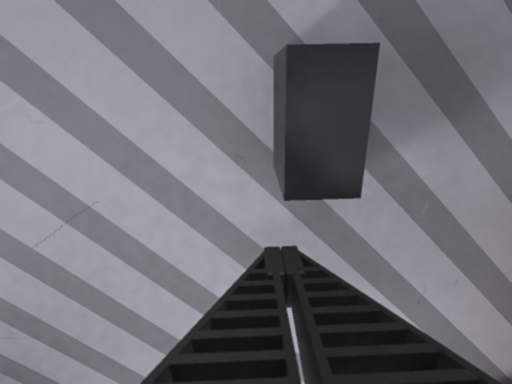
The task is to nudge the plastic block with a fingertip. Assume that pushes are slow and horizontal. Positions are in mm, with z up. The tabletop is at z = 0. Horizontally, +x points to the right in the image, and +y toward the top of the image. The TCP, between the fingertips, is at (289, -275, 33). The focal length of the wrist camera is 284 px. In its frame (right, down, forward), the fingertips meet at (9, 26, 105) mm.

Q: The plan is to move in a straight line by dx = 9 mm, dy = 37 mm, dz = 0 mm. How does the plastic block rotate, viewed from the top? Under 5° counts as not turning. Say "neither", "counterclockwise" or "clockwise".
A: neither
